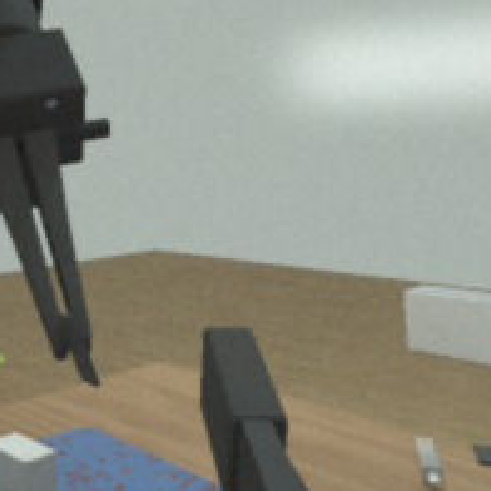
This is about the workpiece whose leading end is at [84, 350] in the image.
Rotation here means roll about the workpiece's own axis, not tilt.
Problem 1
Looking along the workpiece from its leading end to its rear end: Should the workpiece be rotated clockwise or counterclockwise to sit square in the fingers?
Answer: clockwise

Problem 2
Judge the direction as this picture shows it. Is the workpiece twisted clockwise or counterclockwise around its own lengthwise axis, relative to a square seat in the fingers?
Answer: counterclockwise

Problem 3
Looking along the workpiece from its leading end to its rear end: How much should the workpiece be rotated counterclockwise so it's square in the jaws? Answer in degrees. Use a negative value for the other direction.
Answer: -11.2
